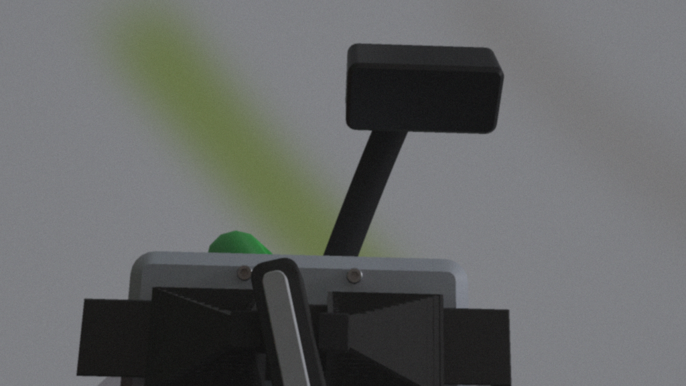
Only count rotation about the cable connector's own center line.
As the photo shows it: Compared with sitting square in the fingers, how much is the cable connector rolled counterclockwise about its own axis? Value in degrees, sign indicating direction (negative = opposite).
14
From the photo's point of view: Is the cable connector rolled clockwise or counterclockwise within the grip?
counterclockwise
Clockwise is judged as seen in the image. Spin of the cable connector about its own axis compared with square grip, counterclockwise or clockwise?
counterclockwise
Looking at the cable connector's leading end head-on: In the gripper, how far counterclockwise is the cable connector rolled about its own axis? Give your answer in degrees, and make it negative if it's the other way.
14
